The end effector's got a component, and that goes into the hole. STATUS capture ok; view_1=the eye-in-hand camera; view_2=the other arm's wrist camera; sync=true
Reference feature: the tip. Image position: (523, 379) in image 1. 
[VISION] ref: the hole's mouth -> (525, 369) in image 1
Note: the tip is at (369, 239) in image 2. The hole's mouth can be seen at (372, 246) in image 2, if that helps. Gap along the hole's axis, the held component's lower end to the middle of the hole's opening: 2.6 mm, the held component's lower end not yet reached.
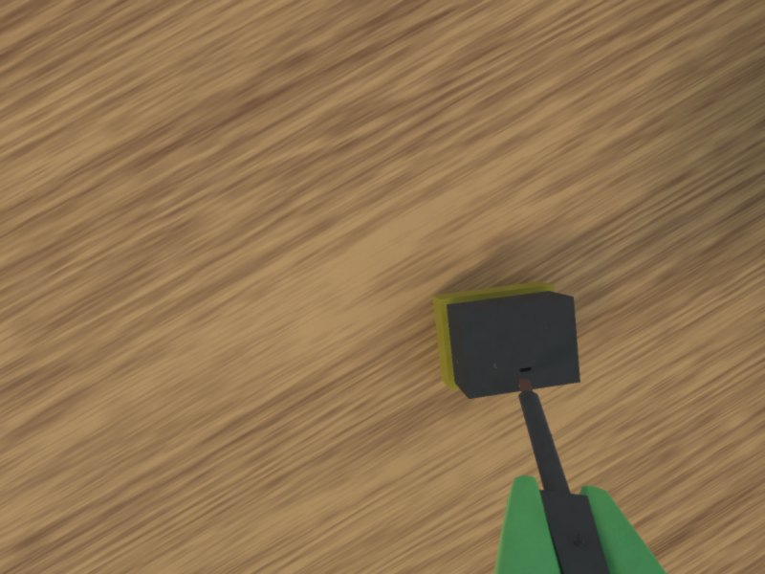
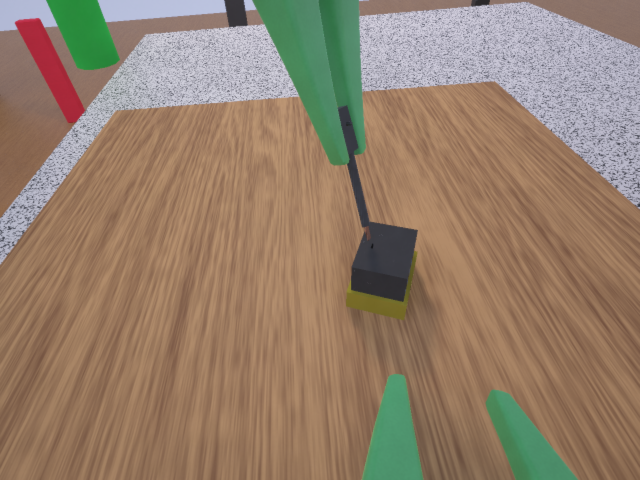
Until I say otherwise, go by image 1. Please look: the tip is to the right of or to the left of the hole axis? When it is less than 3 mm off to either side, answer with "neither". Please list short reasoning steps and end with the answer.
Tip at (523, 379), hole at (525, 369)
Gap along the axis ≈ 2.6 mm
Pushed straight in, it lands at (520, 377)
Its miss has a component of 5.1 px to the left
Scale that way ≈ 3.06 px/mm
Offset = 5.1 / 3.06 = 1.7 mm
Final answer: neither
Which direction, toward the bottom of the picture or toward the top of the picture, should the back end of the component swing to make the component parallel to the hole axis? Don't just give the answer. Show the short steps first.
Tip at (523, 379)
50 mm back along its center line: (562, 509)
If it were straight, that would be at (612, 443)
The difference has a component of 71.5 px toward the bottom of the picture
At about 4.42 px/mm, that's 71.5 / 4.42 = 16.2 mm
Its back end leans asin(16.2 / 50) = 19° that way, so its tip points toward the top of the picture
Final answer: up
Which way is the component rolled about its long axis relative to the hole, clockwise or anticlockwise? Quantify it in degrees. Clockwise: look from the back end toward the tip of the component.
clockwise, 12 deg
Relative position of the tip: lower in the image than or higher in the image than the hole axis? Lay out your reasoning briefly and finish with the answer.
Tip at (523, 379), hole at (525, 369)
Gap along the axis ≈ 2.6 mm
Pushed straight in, it lands at (520, 377)
Its miss has a component of 7.6 px toward the bottom of the picture
Scale that way ≈ 3.1 px/mm
Offset = 7.6 / 3.1 = 2.5 mm
Final answer: lower
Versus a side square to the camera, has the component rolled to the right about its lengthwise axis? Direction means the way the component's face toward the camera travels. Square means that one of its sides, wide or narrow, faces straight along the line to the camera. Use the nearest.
yes
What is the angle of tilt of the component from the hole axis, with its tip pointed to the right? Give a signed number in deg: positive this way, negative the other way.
10
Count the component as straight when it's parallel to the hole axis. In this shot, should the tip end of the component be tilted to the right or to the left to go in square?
It should be tilted to the left.
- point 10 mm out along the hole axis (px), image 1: (538, 378)
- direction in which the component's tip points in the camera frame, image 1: [0.08, -0.41, 0.91]
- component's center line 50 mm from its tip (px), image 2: (347, 146)
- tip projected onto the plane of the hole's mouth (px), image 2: (369, 242)
